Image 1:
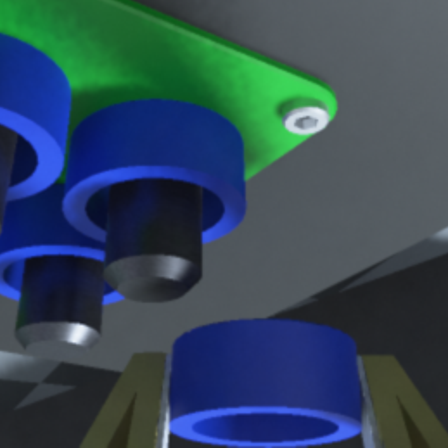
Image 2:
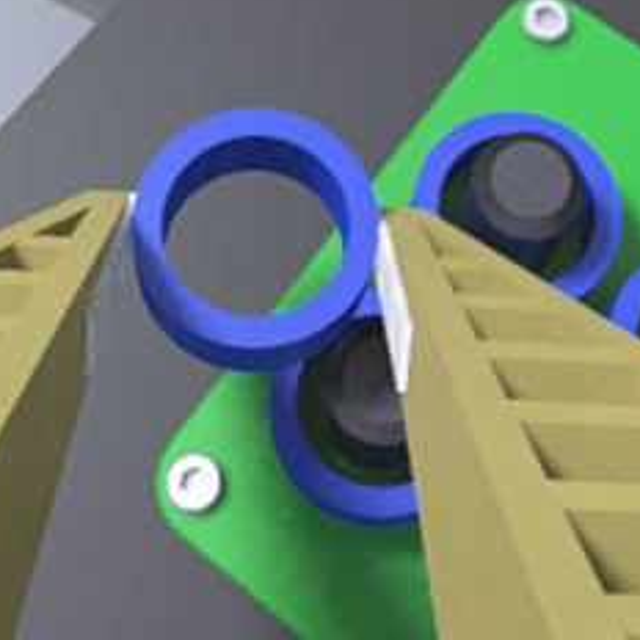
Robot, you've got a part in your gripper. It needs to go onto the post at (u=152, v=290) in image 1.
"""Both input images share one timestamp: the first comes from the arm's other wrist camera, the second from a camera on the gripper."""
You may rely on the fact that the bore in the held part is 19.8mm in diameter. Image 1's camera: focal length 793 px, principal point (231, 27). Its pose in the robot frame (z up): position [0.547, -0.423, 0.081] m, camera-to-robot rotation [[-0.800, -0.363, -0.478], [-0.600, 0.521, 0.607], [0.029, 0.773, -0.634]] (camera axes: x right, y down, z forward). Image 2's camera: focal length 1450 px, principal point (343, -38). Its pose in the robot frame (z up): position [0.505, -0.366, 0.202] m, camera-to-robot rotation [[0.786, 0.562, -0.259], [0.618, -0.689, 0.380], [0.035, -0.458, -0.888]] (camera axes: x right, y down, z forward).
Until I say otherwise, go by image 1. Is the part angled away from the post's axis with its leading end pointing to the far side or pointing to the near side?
Near side
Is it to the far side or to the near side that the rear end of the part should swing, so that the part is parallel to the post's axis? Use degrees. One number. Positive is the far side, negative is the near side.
-2
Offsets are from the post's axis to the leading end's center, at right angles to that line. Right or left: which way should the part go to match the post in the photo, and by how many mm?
Left, 15.2 mm
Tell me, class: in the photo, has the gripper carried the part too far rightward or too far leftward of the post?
It has carried it too far rightward.
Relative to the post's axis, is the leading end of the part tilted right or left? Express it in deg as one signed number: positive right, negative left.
2
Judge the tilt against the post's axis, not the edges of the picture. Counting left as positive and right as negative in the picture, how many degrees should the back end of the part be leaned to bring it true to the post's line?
-2°
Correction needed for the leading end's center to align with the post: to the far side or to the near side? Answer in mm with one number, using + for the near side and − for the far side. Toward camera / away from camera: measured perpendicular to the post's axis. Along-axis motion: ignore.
11.9
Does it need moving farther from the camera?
No.
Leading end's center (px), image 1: (263, 346)
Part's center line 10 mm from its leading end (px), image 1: (265, 423)
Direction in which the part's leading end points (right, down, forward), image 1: [0.01, -0.80, 0.61]
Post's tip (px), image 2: (386, 378)
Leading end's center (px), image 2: (253, 255)
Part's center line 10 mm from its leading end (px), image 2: (255, 225)
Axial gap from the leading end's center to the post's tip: 3.9 mm
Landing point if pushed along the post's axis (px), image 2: (254, 264)
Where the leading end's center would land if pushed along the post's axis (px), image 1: (262, 318)
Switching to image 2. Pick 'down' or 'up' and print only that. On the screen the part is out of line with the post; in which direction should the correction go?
down
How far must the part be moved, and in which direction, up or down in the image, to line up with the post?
12.5 mm down
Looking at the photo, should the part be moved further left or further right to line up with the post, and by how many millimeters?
Further right, 14.8 mm
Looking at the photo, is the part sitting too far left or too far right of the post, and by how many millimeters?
Too far left, 14.8 mm
